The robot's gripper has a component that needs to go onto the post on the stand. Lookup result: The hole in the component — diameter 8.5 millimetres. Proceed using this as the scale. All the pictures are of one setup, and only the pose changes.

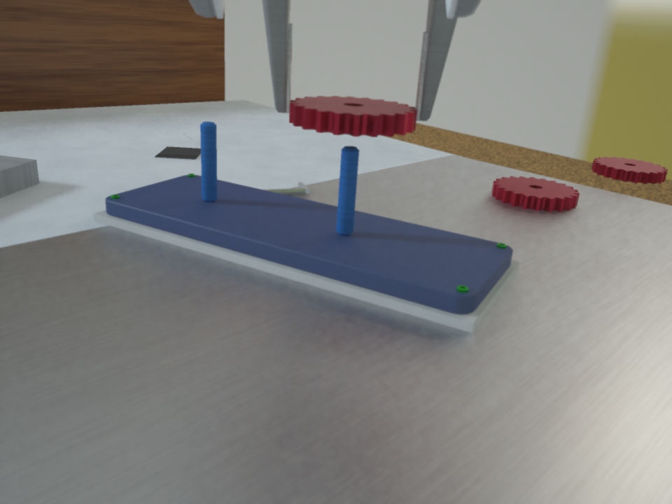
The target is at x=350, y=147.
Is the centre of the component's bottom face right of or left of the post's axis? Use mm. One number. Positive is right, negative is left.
0.0

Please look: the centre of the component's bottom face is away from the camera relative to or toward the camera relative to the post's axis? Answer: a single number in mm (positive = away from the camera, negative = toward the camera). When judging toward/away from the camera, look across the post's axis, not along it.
0.0

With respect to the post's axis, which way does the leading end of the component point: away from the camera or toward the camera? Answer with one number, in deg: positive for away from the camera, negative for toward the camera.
0.0

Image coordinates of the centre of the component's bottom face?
x=352, y=124

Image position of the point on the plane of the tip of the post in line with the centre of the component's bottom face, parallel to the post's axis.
x=350, y=147

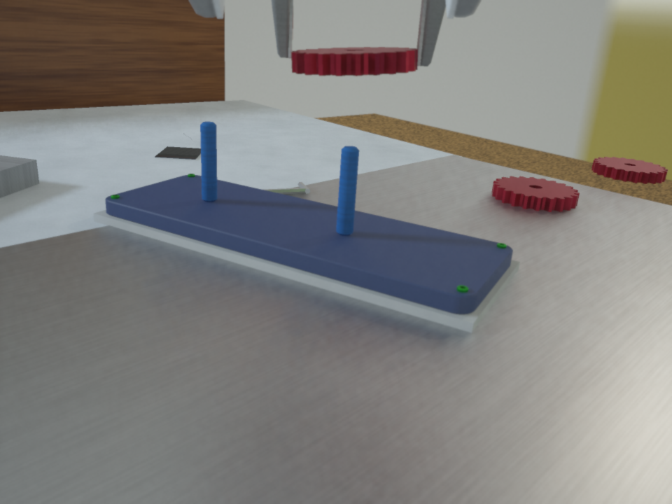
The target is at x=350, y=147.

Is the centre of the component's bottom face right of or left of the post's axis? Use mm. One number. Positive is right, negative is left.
-0.6

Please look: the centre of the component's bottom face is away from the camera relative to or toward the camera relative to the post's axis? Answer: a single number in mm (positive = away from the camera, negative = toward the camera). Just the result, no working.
+10.5

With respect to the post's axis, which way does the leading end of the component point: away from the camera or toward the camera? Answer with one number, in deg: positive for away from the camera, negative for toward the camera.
-0.2

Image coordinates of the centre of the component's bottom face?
x=354, y=70

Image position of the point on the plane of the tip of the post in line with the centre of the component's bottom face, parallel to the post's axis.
x=349, y=142

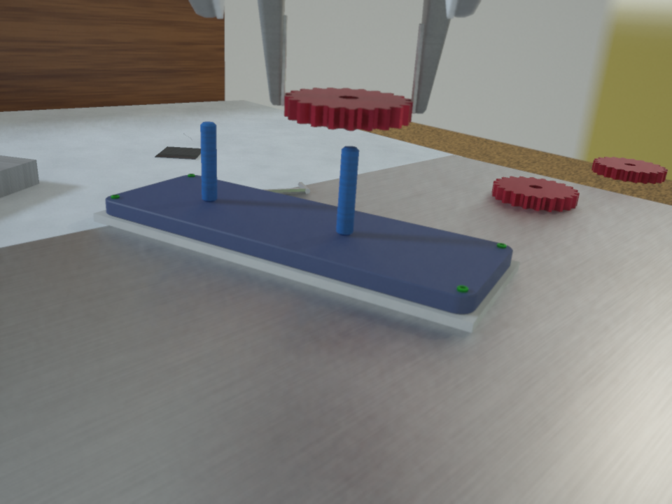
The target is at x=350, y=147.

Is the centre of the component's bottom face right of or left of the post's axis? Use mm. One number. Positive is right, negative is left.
-2.1

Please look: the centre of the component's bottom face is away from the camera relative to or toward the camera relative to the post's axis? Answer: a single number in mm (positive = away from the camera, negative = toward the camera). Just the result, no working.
-0.7

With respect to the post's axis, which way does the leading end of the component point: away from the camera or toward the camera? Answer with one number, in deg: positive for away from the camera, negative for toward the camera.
+1.9

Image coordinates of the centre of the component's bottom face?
x=347, y=117

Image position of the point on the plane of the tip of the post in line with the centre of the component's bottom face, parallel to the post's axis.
x=345, y=147

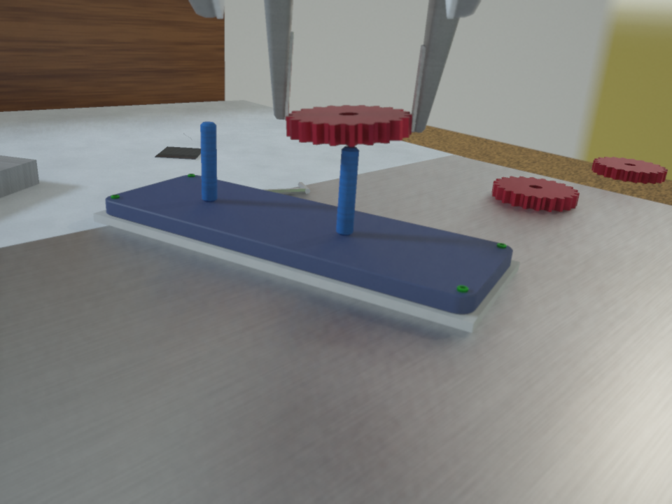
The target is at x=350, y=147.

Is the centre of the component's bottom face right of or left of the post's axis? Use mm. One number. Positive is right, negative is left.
-1.1

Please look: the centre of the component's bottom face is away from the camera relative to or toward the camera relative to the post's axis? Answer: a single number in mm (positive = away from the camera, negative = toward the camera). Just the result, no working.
+1.5

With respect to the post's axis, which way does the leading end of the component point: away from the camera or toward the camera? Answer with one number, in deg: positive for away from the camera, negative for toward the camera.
+0.3

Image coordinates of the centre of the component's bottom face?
x=348, y=133

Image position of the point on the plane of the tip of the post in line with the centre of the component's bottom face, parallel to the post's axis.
x=347, y=146

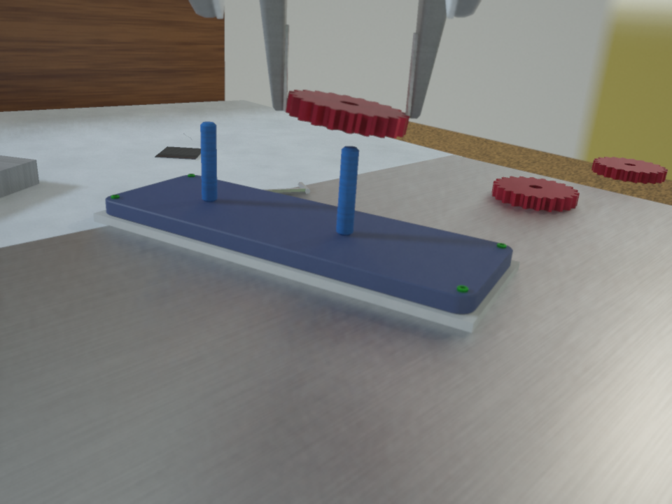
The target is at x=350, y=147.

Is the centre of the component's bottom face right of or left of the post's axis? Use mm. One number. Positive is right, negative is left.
-2.8

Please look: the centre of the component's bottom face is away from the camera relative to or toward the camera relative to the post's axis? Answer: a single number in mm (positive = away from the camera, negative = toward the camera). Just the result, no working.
+8.9

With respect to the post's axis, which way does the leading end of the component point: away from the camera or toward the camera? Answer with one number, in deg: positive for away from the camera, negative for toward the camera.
-0.3

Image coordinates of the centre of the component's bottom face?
x=345, y=122

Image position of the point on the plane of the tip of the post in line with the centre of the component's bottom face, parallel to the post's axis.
x=344, y=142

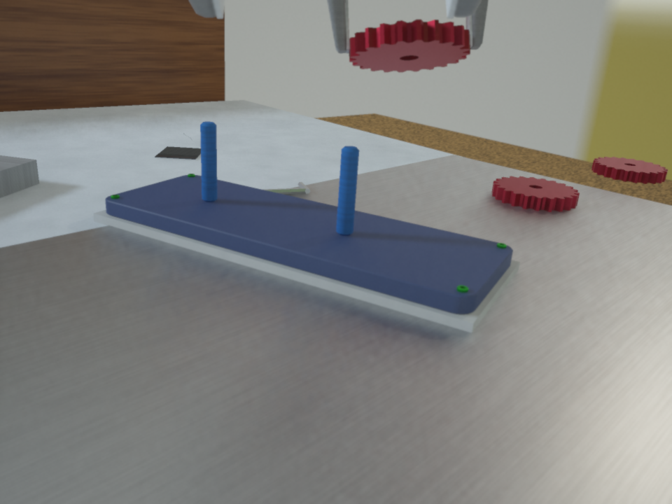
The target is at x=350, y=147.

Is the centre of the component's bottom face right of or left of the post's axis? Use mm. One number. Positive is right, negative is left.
+22.1

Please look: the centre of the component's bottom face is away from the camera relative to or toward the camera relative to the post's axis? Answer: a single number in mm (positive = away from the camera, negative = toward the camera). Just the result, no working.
+26.0

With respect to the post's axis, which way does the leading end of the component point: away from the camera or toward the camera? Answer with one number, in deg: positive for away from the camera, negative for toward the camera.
-18.1

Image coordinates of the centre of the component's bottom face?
x=409, y=58

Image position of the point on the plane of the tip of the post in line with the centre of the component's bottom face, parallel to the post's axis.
x=401, y=139

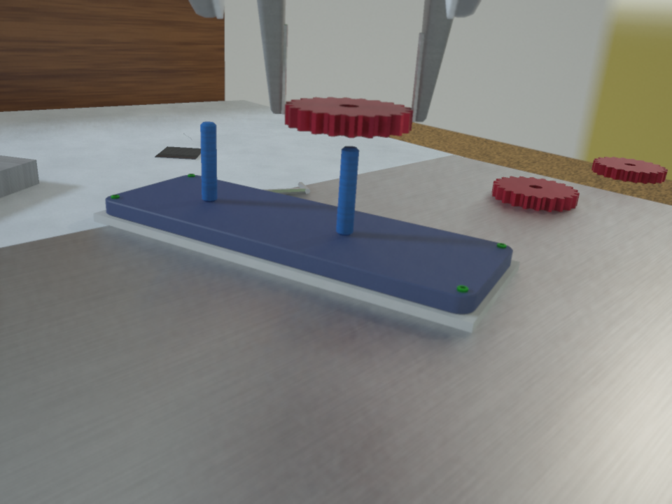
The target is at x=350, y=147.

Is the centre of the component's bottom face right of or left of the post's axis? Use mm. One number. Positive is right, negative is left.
-1.7

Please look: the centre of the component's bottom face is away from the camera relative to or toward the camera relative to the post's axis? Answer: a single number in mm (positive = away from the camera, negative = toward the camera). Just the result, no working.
-1.4

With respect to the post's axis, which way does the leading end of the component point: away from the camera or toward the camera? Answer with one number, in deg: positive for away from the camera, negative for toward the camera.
0.0

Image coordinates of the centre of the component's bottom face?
x=347, y=125

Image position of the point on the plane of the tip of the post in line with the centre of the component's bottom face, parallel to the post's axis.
x=346, y=147

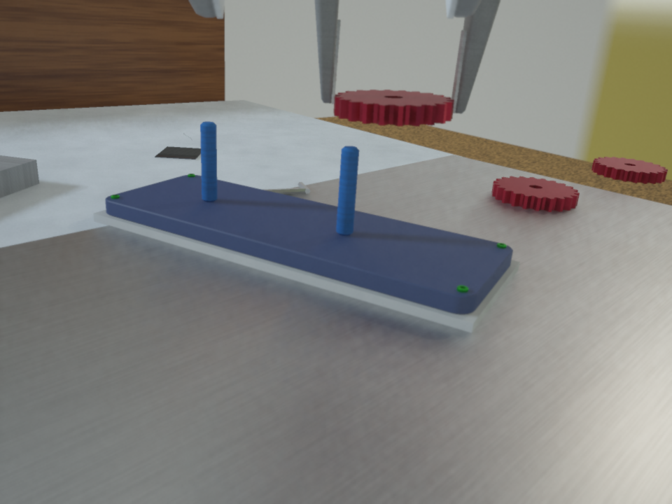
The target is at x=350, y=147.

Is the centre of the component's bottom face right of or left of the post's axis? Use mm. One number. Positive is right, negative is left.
+17.2

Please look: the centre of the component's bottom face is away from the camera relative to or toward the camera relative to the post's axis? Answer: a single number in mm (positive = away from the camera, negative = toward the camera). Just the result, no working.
+19.9

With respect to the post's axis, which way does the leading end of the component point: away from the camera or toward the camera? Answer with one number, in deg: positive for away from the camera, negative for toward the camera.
+0.5

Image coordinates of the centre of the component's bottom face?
x=392, y=115

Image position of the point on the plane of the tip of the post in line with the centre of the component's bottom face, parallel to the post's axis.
x=390, y=141
